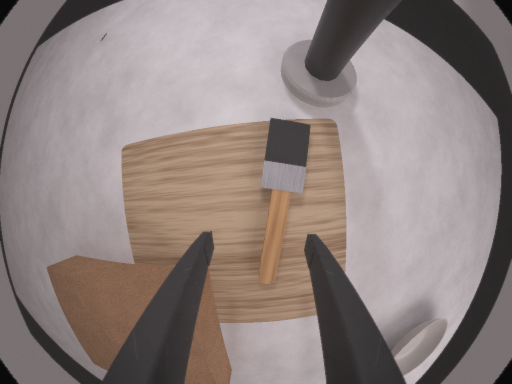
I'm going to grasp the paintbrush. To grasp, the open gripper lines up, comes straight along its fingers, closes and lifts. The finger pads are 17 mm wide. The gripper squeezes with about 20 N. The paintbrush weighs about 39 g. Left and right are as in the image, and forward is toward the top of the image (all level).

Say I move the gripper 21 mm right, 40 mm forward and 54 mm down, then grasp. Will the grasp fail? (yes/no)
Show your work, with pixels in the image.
Open fingertips: [246, 185] and [314, 187]
Their height above the table: 9 mm
Way in: clear.
The fingers overlap it by 7 mm from their tips.
Width at the pads: 42 mm
Once gripped, the pads press on it head-on.
Weight: about 39 g
Center of mass: [281, 189]
The pads can hold that.
Answer: no

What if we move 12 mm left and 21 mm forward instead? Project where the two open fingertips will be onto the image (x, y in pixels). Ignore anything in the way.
[196, 211] and [290, 214]

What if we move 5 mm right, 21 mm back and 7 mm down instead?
[222, 262] and [308, 263]
